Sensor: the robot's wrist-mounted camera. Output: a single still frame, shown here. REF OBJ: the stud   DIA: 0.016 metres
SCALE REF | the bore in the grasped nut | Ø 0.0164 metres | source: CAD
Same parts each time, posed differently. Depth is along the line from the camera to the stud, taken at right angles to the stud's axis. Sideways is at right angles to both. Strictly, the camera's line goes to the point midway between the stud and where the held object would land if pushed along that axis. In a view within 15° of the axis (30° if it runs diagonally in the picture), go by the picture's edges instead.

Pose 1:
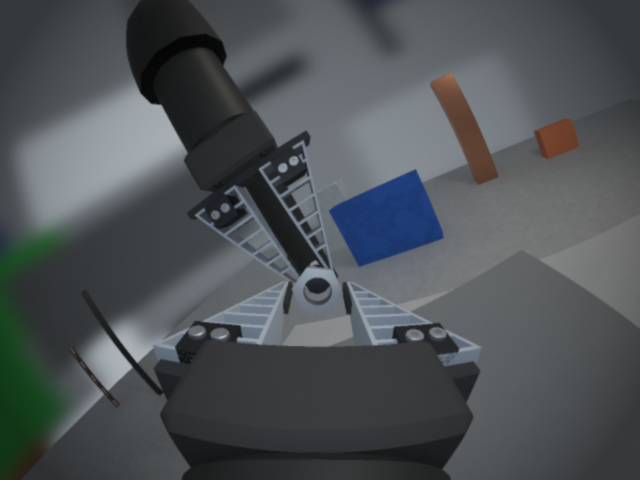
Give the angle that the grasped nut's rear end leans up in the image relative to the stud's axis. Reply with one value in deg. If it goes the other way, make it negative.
0.7

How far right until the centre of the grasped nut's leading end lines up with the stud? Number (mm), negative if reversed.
0.0

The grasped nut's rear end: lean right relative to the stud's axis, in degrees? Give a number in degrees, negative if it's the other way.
0.2

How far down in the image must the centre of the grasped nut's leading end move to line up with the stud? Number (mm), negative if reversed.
-2.4

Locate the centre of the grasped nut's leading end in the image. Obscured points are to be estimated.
[317, 288]

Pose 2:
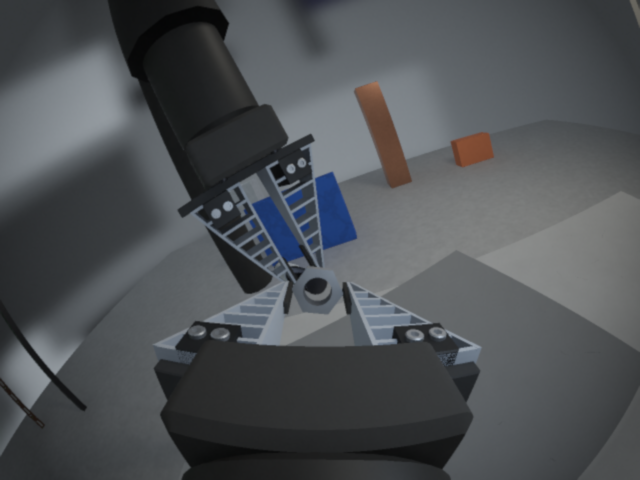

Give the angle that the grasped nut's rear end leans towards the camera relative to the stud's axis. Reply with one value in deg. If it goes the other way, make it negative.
18.7

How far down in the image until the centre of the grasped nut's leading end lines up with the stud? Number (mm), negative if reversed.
-2.4

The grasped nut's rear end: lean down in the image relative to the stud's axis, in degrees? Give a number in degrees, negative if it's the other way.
8.6

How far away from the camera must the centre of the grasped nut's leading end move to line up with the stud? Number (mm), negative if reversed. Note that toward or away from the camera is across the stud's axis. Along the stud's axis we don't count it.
3.3

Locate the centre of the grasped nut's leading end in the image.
[317, 287]

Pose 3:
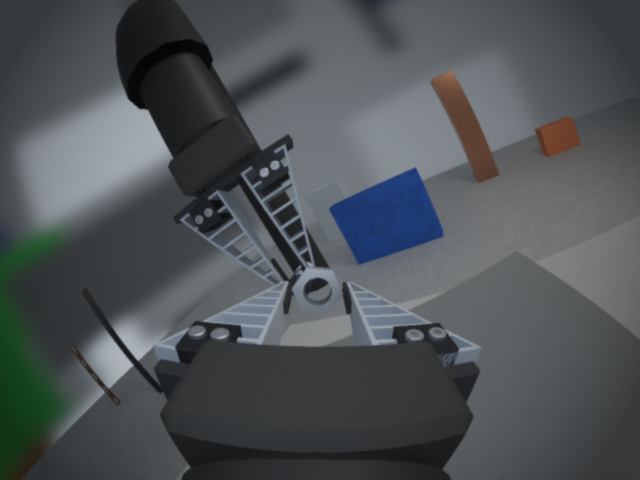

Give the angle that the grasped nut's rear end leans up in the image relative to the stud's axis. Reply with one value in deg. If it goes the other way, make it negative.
-0.1

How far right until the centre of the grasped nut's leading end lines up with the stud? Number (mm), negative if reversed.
-11.6

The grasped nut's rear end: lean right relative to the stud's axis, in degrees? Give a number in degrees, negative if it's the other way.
0.1

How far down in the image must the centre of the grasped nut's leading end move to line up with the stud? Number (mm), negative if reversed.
0.5

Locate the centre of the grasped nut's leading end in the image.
[317, 287]

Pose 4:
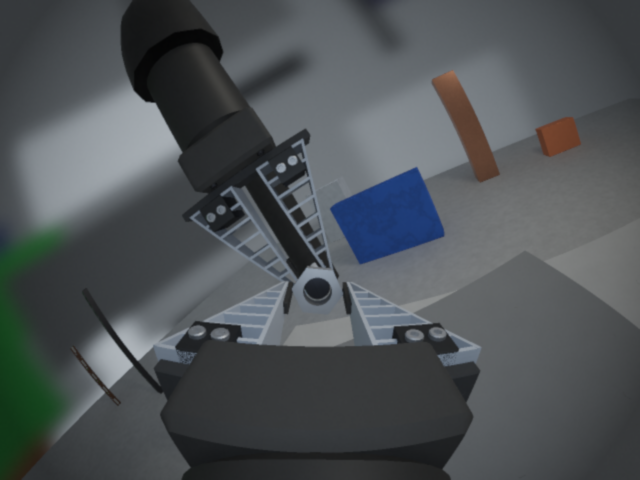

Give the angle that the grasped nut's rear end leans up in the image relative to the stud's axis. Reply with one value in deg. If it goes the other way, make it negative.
0.0

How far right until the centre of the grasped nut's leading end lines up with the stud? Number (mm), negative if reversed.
0.0

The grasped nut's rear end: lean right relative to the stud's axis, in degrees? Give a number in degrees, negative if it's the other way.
0.0

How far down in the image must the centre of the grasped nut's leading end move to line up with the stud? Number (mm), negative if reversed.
0.0

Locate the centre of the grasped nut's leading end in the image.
[317, 287]
